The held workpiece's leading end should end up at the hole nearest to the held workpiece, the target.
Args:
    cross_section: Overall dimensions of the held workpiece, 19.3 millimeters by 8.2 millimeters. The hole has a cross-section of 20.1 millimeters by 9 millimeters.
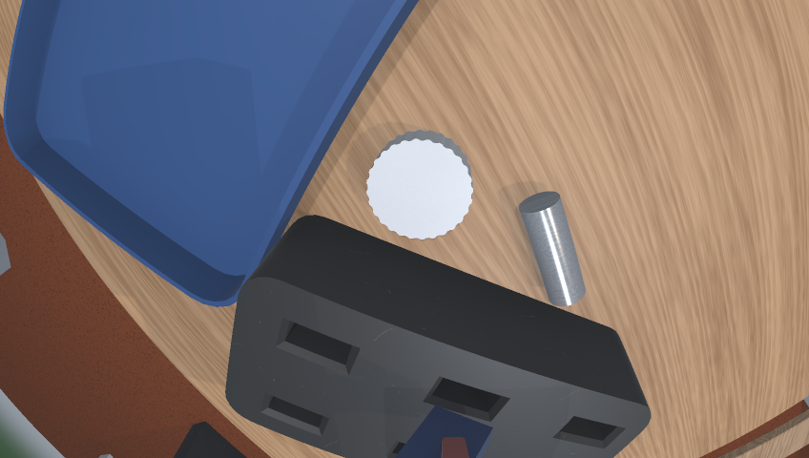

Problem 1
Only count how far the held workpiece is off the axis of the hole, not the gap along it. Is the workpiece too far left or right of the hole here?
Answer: left
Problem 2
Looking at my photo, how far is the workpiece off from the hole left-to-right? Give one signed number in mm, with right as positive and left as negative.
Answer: -1 mm
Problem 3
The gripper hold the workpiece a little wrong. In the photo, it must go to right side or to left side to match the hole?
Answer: Right side
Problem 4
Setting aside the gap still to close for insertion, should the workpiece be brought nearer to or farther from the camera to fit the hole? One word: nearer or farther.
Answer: nearer
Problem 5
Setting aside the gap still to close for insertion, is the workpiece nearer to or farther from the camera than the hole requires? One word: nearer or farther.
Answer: farther
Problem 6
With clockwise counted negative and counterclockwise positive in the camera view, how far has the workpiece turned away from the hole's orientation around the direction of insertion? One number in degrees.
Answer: +21°
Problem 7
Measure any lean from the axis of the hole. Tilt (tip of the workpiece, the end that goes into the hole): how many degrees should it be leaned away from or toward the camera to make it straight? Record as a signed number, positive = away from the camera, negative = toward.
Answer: -4°
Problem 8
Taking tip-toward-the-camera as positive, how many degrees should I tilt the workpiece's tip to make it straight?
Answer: 4 degrees
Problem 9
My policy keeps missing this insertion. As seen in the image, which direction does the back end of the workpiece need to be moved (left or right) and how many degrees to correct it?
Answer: Right, 24 degrees
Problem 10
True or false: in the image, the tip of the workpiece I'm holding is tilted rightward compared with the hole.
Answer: True
